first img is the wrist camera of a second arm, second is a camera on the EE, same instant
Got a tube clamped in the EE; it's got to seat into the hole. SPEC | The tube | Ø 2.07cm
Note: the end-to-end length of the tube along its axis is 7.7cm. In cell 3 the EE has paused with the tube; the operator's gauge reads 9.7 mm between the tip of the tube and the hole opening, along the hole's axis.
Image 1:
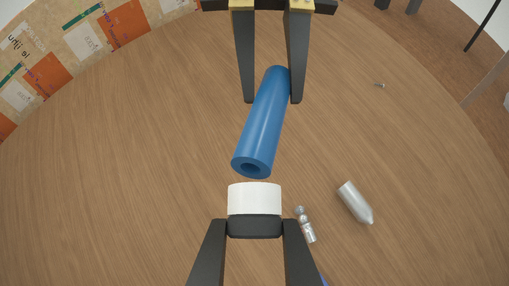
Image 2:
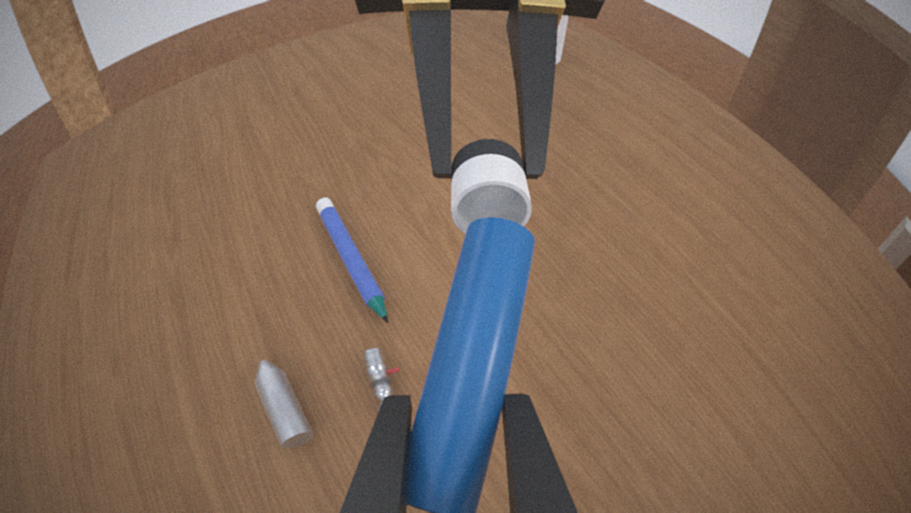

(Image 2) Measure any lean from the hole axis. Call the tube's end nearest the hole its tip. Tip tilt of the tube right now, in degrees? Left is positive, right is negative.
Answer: -16°

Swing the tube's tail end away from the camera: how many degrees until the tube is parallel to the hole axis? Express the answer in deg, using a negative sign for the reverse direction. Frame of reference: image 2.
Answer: -11

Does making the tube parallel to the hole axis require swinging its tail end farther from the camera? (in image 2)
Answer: No
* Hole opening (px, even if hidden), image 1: (254, 187)
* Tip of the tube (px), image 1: (250, 168)
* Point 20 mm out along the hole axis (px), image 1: (254, 148)
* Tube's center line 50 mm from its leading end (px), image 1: (271, 101)
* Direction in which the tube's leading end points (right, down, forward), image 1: [-0.25, 0.78, -0.58]
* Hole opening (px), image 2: (491, 212)
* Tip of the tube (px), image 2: (500, 237)
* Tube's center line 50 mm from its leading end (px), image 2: (460, 405)
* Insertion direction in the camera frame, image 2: [-0.01, -0.76, 0.65]
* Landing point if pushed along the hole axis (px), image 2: (497, 214)
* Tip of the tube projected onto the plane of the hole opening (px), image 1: (250, 188)
